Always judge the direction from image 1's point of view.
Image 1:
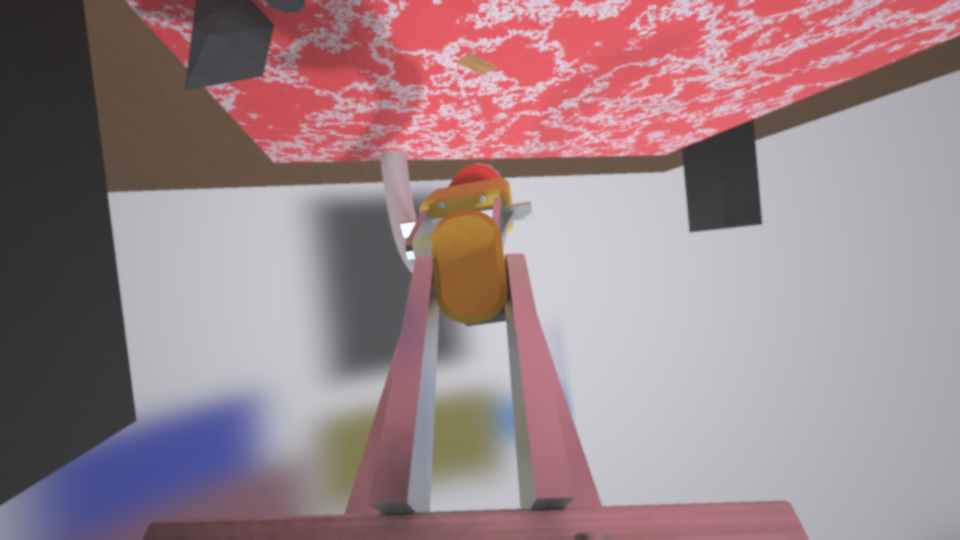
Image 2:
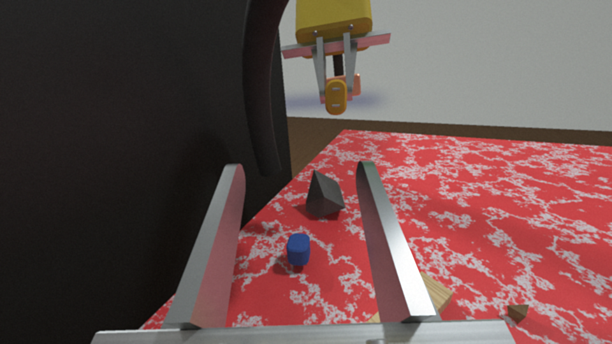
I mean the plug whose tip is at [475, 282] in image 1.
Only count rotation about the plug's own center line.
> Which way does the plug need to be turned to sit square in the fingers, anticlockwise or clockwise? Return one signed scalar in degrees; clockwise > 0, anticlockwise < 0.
4
